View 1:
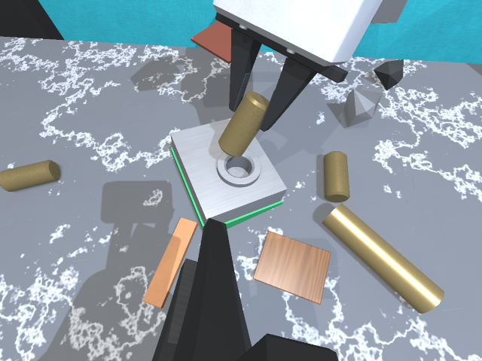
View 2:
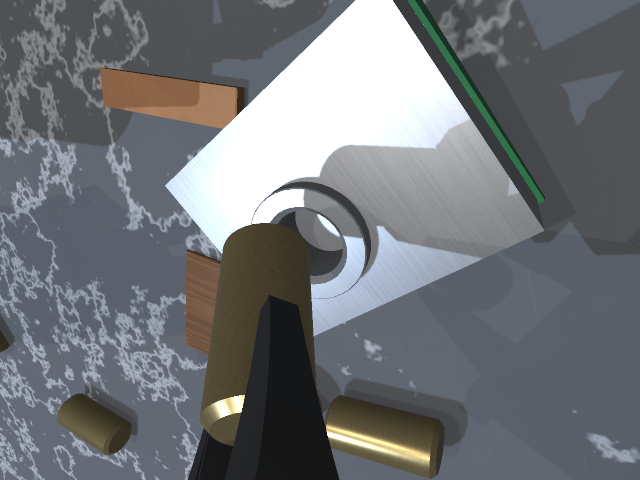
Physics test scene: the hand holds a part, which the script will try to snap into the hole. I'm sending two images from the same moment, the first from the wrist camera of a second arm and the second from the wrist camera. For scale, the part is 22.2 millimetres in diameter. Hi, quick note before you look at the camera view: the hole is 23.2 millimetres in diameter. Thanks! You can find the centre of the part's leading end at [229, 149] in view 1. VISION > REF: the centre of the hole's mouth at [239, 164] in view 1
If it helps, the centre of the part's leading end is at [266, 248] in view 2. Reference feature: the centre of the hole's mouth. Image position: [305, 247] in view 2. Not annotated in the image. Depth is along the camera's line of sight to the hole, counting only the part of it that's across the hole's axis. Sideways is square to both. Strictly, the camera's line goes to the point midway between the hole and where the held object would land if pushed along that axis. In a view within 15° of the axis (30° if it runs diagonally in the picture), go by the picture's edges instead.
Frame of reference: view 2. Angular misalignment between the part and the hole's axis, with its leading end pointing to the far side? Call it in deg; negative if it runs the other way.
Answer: -1

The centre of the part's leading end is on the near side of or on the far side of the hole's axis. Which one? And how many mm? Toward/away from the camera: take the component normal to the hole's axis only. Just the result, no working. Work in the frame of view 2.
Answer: Near side, 6.3 mm
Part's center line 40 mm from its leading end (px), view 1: [255, 107]
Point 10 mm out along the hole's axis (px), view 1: [240, 158]
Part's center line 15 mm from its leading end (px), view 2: [264, 294]
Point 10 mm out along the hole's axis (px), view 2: [293, 262]
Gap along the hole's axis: 21.0 mm
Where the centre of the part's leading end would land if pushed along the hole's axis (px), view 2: [296, 217]
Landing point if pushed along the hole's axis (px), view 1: [227, 164]
